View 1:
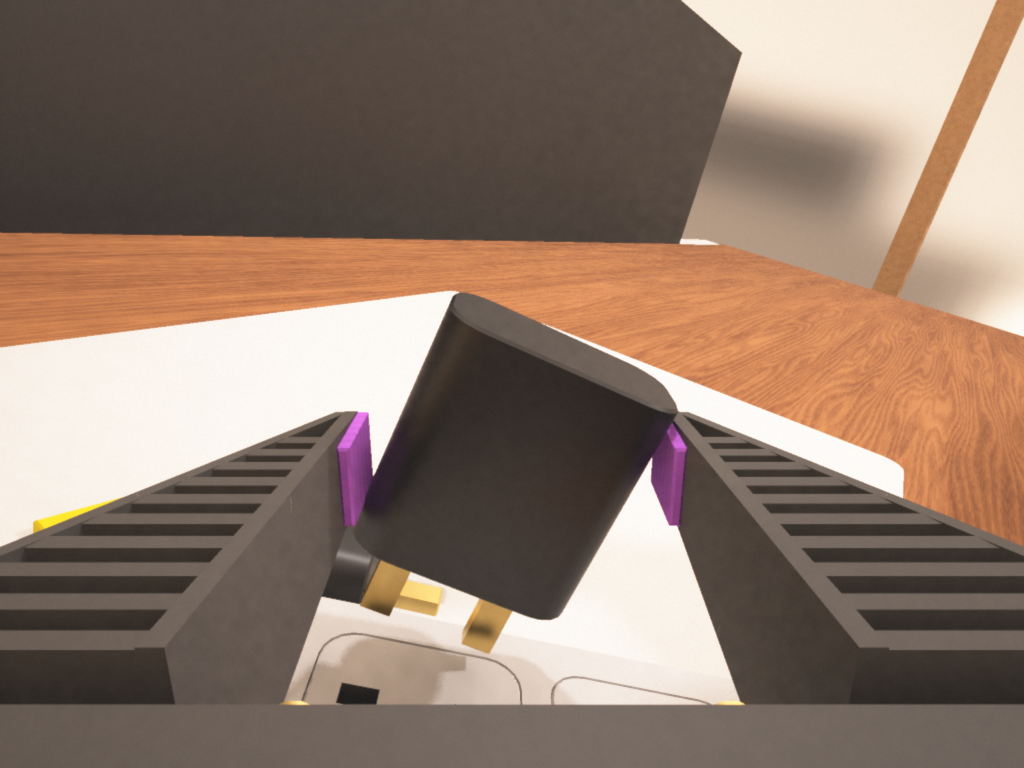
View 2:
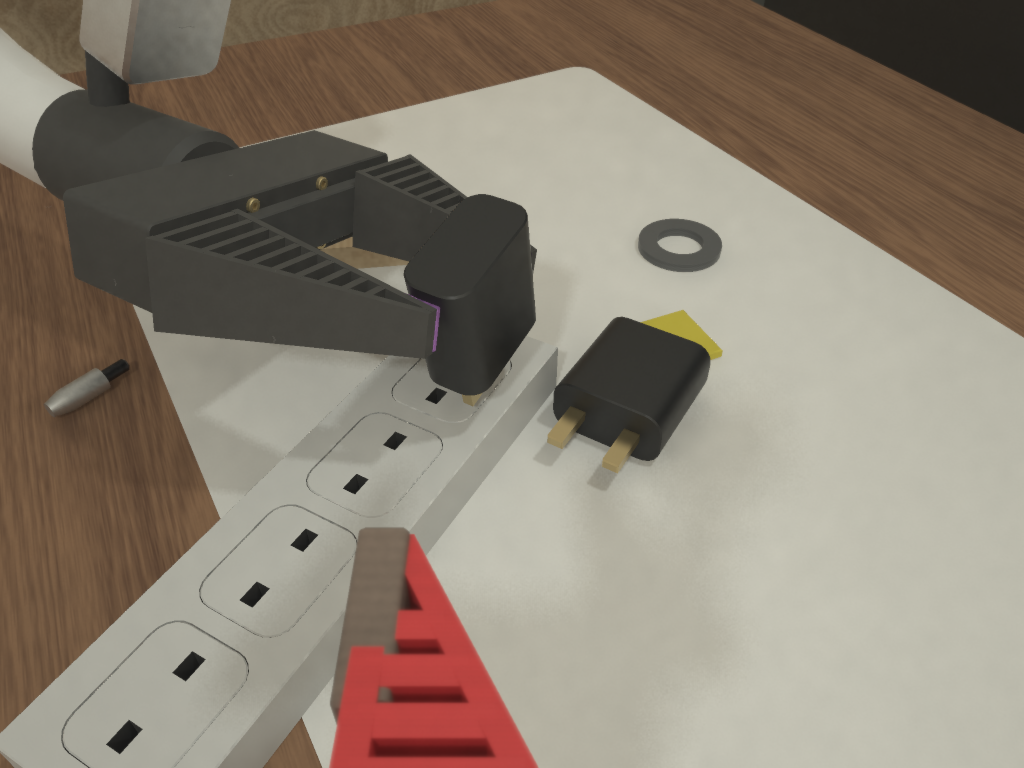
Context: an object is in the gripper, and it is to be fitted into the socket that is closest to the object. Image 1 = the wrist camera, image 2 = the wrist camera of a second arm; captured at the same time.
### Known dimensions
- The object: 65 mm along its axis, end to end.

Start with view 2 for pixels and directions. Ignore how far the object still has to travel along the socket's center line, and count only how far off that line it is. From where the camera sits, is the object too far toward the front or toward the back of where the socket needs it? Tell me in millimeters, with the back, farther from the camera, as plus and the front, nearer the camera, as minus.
-7 mm
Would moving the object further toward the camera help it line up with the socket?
No
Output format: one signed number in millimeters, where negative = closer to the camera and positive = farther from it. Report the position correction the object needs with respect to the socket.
7
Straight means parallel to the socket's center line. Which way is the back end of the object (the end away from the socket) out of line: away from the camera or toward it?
Toward it
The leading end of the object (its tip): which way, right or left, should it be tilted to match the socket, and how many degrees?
Left, 5°
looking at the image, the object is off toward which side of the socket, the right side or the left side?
the right side
